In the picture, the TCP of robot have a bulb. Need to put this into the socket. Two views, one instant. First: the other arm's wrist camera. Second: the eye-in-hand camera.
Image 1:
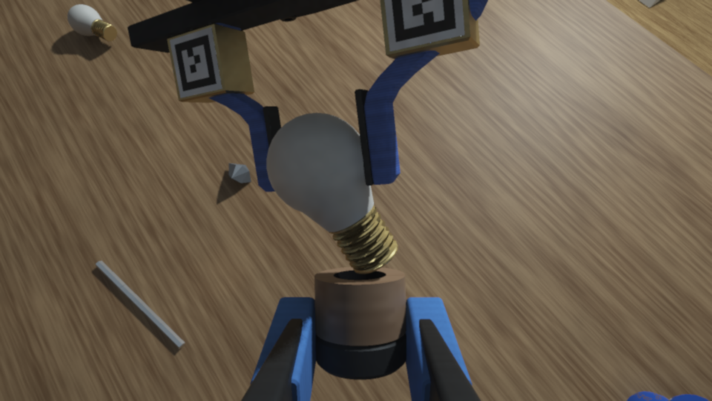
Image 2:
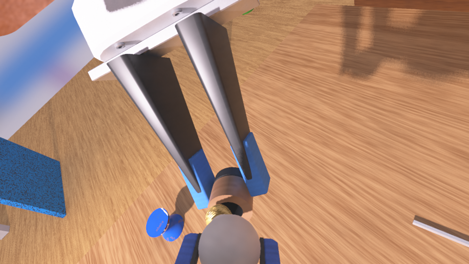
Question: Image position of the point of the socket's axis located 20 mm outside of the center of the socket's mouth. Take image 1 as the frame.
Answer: [358, 201]

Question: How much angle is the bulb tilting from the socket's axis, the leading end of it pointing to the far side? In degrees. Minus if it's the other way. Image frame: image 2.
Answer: +31

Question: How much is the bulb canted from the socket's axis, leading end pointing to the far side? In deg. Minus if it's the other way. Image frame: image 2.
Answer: +31

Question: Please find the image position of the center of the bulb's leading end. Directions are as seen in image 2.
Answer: [218, 216]

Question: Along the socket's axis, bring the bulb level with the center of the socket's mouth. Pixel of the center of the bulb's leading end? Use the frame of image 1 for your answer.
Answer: [376, 276]

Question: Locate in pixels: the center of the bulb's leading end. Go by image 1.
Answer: [376, 258]

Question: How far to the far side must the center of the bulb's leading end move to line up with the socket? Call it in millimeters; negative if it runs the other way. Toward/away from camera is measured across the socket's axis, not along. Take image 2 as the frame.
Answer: +0.5

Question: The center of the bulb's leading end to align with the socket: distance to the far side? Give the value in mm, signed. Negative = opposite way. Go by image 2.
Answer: +0.5

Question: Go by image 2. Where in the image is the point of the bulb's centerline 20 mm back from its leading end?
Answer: [225, 235]

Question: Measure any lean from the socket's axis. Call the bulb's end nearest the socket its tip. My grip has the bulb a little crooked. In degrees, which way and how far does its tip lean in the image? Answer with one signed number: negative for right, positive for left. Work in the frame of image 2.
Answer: 14°

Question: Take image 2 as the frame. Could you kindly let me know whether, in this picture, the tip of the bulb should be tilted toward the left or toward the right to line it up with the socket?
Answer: The tip should be tilted toward the right.

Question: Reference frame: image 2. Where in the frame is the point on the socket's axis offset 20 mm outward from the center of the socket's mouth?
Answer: [224, 245]

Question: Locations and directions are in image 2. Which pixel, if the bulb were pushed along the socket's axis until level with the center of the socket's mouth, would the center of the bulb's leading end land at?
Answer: [219, 208]

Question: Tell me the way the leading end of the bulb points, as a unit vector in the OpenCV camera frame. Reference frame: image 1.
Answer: [0.50, 0.82, 0.28]

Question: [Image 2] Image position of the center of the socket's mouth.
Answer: [229, 211]

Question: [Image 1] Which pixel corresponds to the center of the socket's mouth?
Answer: [359, 274]

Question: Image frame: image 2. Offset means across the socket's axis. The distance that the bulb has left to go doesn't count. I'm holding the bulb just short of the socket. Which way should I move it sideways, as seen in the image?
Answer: Right.

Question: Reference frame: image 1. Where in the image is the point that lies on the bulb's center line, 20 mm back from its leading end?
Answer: [338, 196]
